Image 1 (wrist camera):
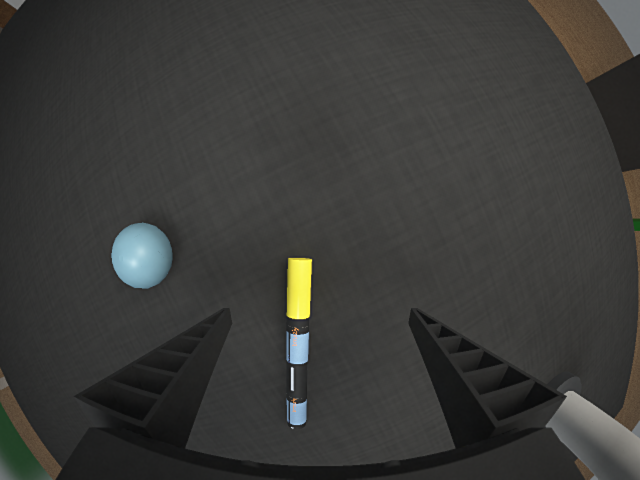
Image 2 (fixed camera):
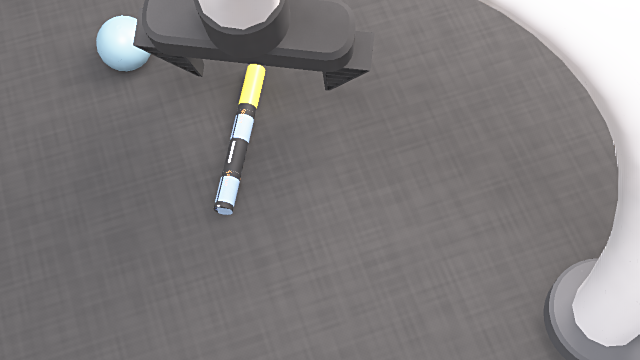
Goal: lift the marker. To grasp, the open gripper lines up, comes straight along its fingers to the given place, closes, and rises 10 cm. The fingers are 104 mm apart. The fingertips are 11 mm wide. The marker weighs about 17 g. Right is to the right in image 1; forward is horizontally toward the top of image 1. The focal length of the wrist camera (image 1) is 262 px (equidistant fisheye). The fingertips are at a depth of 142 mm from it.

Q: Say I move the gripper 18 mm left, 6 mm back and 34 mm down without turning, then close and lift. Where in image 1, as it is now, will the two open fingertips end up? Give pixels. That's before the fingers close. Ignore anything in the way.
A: (224, 308) and (369, 310)

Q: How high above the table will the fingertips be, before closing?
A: 10 mm

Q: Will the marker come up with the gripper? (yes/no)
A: yes

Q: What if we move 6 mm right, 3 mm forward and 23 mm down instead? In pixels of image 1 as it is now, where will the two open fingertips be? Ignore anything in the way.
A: (250, 301) and (407, 300)

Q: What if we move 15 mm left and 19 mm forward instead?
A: (206, 283) and (387, 285)
